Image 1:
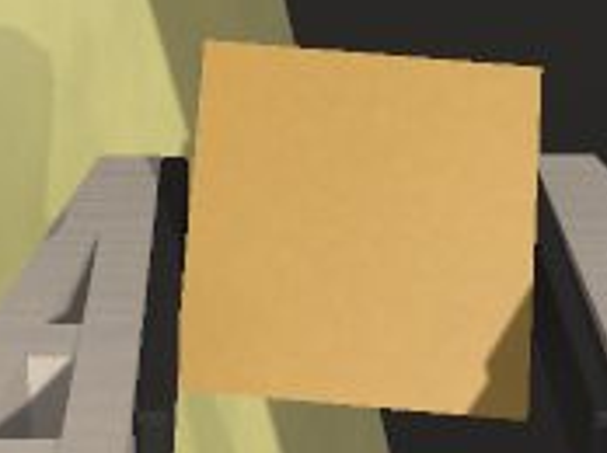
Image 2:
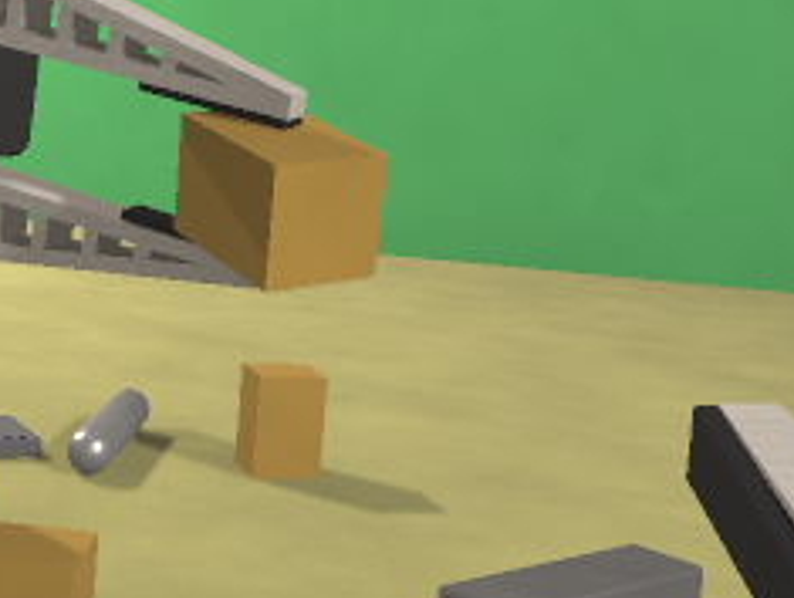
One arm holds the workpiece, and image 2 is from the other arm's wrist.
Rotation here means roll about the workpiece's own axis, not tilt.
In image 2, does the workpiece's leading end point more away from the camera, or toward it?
toward

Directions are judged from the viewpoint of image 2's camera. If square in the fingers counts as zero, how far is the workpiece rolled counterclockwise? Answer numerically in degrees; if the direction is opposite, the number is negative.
+5

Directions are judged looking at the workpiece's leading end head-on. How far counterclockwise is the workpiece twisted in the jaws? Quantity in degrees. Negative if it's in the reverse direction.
+5

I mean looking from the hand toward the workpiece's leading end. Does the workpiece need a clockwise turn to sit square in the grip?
no

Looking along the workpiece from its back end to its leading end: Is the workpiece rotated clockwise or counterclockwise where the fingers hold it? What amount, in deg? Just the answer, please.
5 degrees clockwise
